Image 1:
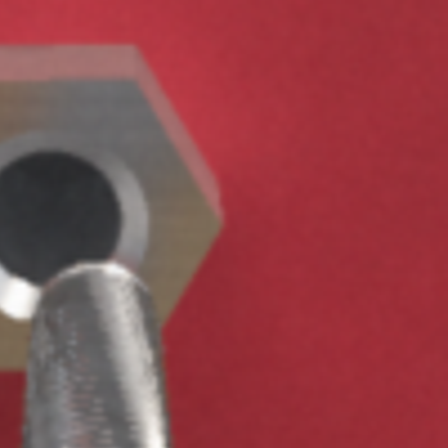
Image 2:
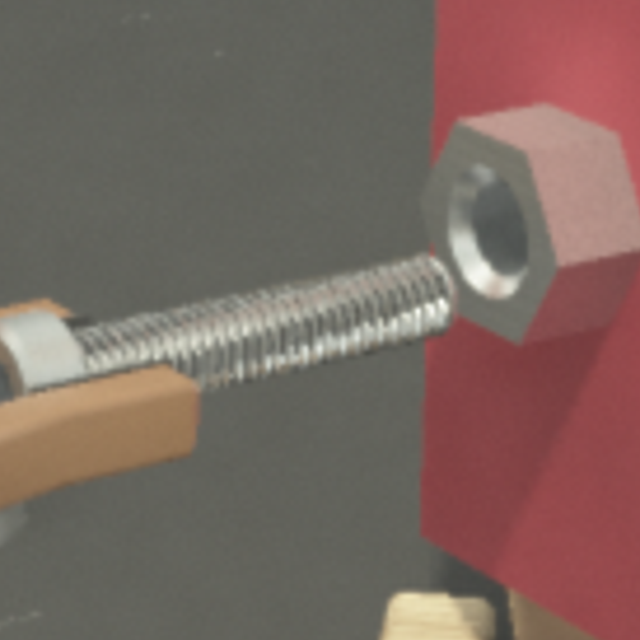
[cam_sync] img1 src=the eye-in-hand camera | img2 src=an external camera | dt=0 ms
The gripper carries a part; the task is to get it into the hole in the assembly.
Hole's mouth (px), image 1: x=50, y=227
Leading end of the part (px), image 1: x=95, y=323
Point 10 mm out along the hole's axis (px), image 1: x=46, y=261
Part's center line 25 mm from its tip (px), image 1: x=96, y=433
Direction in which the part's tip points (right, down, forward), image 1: [-0.01, -0.33, 0.94]
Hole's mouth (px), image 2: x=487, y=232
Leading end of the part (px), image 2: x=432, y=295
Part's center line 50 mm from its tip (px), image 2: x=64, y=377
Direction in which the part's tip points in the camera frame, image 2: [0.84, -0.13, 0.53]
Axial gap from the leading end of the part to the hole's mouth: 0.0104 m
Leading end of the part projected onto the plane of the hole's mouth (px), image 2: x=504, y=280
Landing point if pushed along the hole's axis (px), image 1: x=97, y=284
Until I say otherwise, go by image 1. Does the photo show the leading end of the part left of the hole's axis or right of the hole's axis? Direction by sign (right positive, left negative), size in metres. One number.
0.0041
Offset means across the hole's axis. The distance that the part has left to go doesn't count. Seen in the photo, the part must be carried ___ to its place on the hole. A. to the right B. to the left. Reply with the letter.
B
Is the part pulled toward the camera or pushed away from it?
pushed
